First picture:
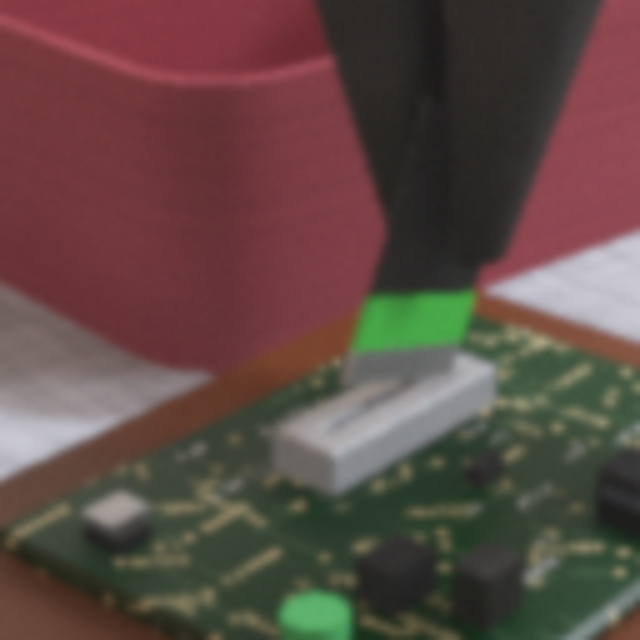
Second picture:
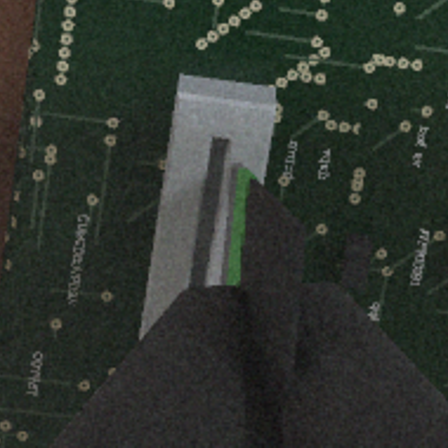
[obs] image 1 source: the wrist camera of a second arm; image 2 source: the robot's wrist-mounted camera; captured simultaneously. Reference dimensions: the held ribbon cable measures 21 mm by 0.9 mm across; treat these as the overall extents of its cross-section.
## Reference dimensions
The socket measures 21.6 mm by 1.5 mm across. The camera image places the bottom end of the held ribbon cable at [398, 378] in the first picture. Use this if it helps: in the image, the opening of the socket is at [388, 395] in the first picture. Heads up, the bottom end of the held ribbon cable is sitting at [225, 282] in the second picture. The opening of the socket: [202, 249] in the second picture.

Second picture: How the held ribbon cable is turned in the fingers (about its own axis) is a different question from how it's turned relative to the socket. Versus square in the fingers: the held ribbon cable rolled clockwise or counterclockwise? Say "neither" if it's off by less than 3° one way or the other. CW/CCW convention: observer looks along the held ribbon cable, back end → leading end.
clockwise
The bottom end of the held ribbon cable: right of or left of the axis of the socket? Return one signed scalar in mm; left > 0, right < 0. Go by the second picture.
-2
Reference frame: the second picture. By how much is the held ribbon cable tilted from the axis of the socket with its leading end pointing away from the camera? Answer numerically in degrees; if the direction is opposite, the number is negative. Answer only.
17
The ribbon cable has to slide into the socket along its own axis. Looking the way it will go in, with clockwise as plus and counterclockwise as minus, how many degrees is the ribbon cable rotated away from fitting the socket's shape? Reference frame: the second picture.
-2°
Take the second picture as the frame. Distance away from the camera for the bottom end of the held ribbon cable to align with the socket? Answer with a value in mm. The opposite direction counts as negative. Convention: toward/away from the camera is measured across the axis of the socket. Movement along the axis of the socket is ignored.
-1
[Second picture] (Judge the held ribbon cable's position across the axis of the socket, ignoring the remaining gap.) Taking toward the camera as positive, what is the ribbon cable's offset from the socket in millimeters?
-1 mm
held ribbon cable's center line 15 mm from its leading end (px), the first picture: [435, 252]
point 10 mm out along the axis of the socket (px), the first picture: [389, 315]
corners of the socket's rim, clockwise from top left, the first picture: [320, 427], [441, 362], [451, 366], [330, 431]
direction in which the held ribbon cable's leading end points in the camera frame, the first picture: [-0.28, 0.95, 0.15]
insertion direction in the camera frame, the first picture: [-0.02, 0.94, 0.33]
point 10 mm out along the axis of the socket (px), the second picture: [198, 307]
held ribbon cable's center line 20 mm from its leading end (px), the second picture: [258, 343]
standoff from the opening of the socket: 3 mm
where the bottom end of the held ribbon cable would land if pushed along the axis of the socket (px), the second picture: [226, 264]
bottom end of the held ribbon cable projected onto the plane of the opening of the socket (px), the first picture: [397, 404]
